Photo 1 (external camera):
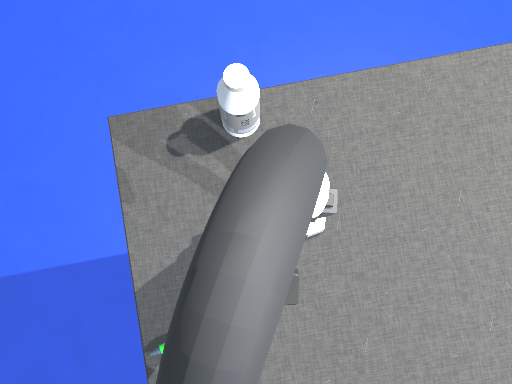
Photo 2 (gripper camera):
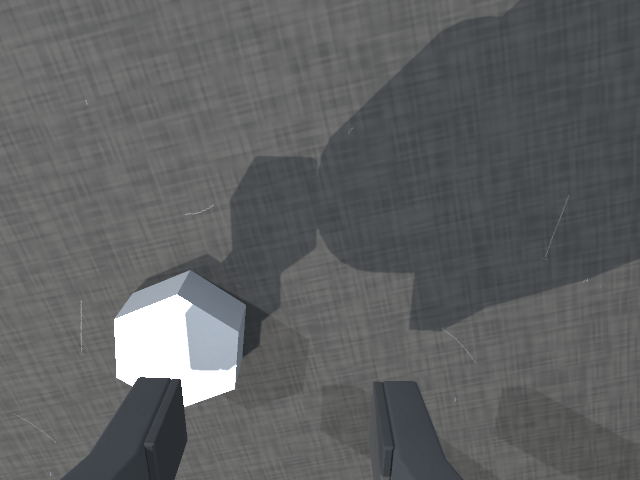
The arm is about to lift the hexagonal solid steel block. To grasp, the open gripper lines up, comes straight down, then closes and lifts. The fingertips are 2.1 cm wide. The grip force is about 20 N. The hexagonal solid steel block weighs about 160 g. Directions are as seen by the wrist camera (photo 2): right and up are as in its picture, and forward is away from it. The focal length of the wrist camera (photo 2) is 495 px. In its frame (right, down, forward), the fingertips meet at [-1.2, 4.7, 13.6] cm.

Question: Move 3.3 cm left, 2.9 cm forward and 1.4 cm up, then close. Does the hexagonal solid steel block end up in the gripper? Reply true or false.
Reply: true

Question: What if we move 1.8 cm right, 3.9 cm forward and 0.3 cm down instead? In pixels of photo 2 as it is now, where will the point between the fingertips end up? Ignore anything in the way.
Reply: [339, 381]
